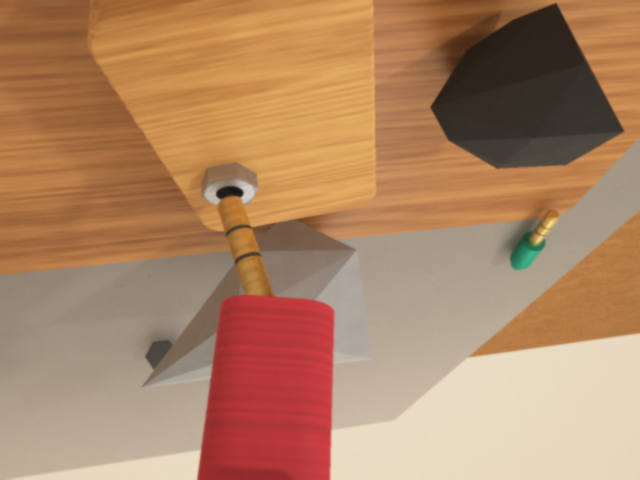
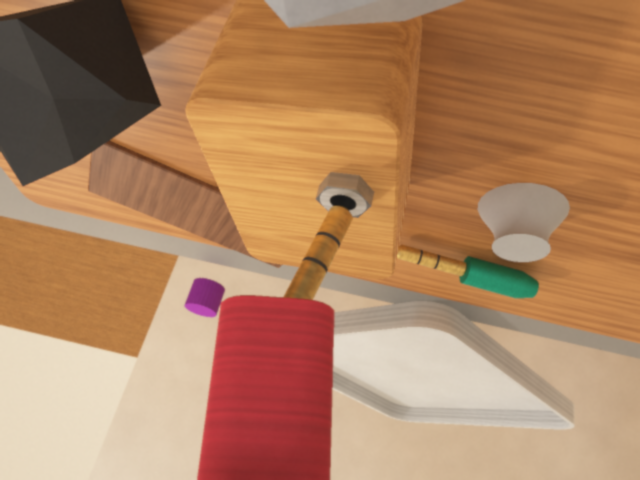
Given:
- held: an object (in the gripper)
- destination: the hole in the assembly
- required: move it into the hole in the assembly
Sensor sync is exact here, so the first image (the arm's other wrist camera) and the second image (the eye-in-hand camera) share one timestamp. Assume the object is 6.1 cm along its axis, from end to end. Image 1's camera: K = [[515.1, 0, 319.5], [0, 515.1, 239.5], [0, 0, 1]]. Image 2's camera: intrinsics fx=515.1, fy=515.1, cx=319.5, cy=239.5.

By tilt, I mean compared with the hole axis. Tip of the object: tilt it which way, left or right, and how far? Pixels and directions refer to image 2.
12° to the left
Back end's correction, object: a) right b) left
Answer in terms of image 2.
a
